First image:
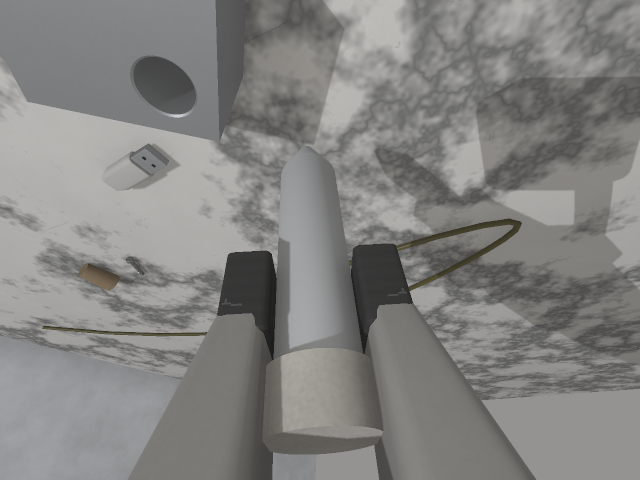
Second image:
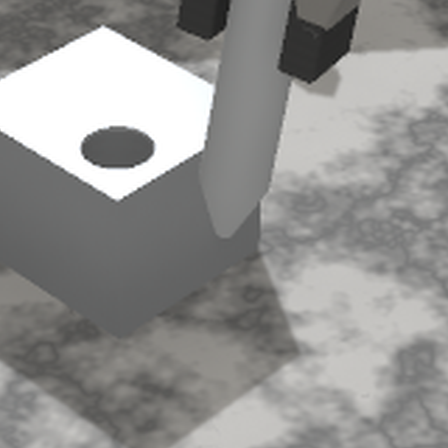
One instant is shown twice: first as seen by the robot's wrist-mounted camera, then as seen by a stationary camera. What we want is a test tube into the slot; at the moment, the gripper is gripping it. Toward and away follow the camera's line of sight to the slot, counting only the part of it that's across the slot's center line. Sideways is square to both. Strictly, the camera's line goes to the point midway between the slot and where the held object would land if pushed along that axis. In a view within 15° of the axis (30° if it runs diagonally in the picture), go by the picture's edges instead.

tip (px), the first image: (306, 151)
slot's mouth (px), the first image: (164, 88)
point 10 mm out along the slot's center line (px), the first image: (152, 109)
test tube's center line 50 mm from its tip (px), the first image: (314, 280)
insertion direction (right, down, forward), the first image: [0.04, -0.81, 0.59]
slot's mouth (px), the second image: (117, 147)
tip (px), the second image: (223, 232)
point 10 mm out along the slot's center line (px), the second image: (117, 112)
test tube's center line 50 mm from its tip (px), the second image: (262, 37)
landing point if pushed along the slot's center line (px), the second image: (223, 242)
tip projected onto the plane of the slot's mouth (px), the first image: (307, 146)

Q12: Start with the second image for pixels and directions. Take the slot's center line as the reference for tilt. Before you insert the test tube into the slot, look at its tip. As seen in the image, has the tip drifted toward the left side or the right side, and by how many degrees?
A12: The left side, 8 degrees

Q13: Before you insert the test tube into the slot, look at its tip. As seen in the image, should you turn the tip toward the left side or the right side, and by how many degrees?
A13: The right side, 8 degrees

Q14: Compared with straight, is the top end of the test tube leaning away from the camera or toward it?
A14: Away

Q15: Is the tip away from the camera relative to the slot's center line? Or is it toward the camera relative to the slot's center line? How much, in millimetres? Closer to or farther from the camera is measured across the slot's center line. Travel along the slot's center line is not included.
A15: toward, 36.0 mm

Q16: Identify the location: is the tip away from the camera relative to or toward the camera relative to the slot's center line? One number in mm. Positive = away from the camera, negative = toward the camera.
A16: -36.0

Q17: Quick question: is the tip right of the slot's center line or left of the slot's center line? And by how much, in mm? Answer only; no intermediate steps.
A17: right, 24.1 mm

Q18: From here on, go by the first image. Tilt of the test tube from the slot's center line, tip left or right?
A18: left
